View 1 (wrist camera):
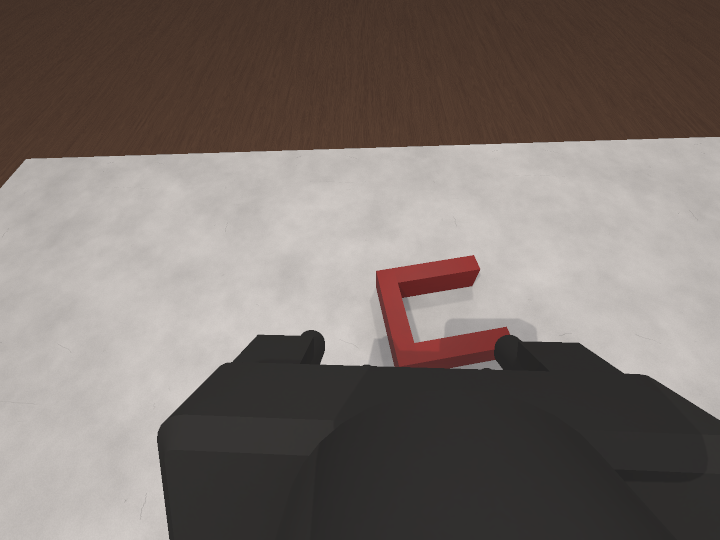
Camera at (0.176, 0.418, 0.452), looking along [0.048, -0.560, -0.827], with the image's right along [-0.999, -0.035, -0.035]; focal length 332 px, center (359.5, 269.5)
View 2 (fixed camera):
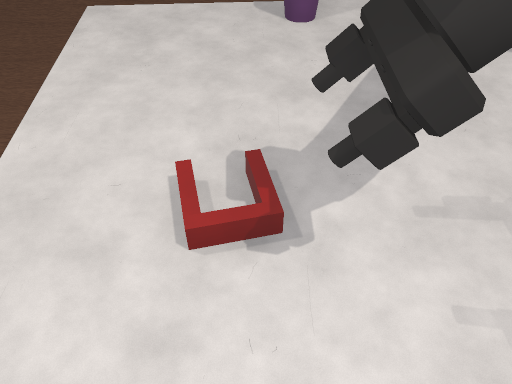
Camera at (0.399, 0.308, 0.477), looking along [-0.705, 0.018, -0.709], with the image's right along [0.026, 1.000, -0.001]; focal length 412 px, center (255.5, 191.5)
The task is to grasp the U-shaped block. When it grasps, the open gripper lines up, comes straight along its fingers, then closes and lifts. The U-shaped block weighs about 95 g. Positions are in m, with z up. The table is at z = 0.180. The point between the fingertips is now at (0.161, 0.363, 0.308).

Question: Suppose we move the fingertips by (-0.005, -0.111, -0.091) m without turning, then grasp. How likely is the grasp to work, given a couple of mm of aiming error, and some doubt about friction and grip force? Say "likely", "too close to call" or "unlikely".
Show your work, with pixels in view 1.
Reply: Open fingertips: (355, 262) and (443, 263)
Their height above the table: 0.037 m
Way in: clear.
Between the pads: nothing. They close 0.005 m short of it.
Answer: unlikely

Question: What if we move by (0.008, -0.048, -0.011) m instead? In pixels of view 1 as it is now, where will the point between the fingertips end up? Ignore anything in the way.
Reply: (387, 271)

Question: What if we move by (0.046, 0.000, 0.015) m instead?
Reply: (299, 331)

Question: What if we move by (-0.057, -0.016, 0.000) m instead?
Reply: (529, 316)

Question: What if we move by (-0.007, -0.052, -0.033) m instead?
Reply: (410, 286)
